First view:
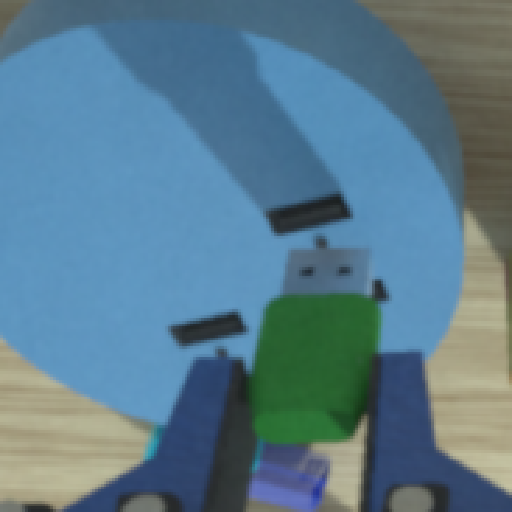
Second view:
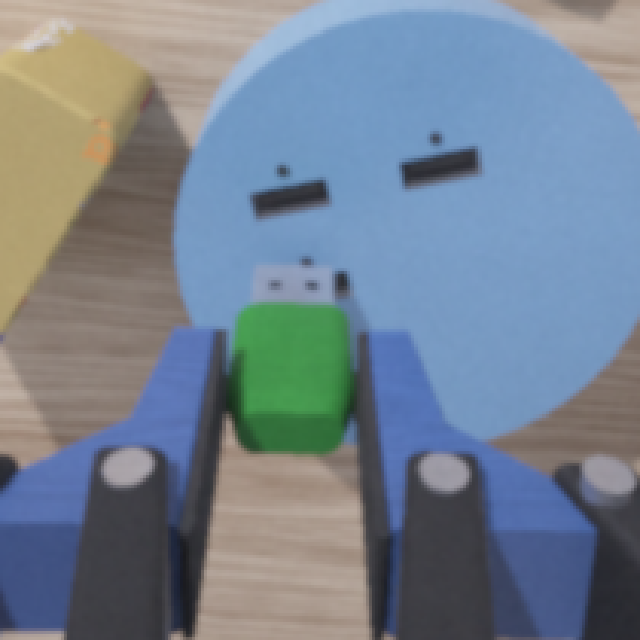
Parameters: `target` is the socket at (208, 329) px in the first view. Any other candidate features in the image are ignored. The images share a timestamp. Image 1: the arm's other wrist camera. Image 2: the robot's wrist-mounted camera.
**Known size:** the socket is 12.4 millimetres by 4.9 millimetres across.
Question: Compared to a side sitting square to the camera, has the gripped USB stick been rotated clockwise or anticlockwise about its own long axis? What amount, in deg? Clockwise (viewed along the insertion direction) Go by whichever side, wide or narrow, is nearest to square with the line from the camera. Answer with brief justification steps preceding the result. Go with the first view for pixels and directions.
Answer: Across its leading end, its midline runs from (291, 260) to (372, 258)
Square to the camera, that would run from (290, 252) to (372, 266)
So it's rolled about 14° anticlockwise
Answer: Anticlockwise, 14°

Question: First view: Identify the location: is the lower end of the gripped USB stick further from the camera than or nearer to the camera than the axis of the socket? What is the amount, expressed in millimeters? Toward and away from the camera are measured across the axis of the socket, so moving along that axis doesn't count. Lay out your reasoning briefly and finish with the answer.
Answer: The first view: leading end at (331, 259), socket at (208, 329)
The second view: leading end at (293, 277), socket at (441, 168)
Let g be the gap along the axis, d the offset away from the first view's camera, and s the offset to the right in the first view
s ≈ 16.1 mm
In the first view it looks -14.2 mm out along the axis: 0.7 g + 0.72 d - 0.05 s = -14.2
In the second view it looks 7.8 mm out along the axis: 0.42 g - 0.68 d - 0.6 s = 7.8
Solving: g = 4.4 mm, d = -22.9 mm
Answer: Nearer, 22.9 mm

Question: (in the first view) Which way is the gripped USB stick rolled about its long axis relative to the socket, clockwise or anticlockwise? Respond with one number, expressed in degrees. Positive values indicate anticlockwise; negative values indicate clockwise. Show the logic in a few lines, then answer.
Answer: Across its leading end, its midline runs from (291, 260) to (372, 258)
Matched to the socket, that would run from (293, 268) to (370, 250)
So it's rolled about 14° clockwise
Answer: -14

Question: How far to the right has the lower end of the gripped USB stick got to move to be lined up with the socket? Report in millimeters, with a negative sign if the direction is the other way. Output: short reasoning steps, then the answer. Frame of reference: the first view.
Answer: Leading end at (331, 259), socket at (208, 329)
Gap along the axis ≈ 4.3 mm
Pushed straight in, it lands at (334, 240)
Its miss has a component of 106.4 px to the right
Scale that way ≈ 6.61 px/mm
Offset = 106.4 / 6.61 = 16.1 mm
Answer: -16.1

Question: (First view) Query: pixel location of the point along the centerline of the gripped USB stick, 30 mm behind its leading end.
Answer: (308, 405)

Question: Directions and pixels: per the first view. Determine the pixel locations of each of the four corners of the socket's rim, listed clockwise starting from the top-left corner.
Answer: (165, 326), (237, 310), (250, 332), (179, 348)

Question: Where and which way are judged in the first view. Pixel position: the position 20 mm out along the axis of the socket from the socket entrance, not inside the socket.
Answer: (185, 421)

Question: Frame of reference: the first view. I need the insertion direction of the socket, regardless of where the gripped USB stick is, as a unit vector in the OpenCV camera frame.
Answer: [-0.02, -0.70, 0.71]

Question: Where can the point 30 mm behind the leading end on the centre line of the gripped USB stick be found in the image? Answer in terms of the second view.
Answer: (290, 412)

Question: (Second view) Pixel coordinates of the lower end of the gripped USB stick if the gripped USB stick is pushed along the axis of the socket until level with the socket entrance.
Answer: (294, 263)

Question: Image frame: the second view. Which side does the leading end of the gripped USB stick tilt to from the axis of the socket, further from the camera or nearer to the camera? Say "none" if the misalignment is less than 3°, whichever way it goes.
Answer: none
